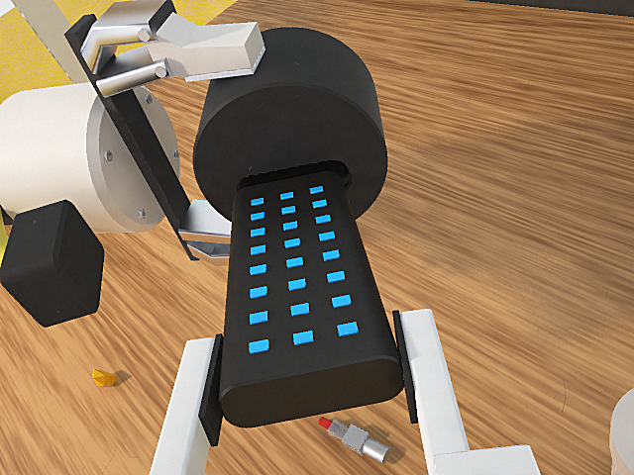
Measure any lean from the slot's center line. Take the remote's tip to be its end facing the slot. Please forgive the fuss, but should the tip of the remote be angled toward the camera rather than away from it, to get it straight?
Yes

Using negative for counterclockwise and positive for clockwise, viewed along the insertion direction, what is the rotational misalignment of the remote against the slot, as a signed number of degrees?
+4°

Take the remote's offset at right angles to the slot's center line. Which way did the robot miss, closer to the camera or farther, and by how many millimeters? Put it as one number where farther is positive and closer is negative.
+2.6 mm

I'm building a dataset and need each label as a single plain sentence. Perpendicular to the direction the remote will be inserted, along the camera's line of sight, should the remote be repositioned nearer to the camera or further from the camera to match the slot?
It should be repositioned nearer to the camera.

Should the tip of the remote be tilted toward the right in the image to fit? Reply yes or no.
yes

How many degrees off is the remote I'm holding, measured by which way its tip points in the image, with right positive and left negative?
-4°

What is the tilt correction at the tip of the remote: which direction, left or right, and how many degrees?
Right, 4°

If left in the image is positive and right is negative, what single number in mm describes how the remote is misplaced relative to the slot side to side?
+2.1 mm
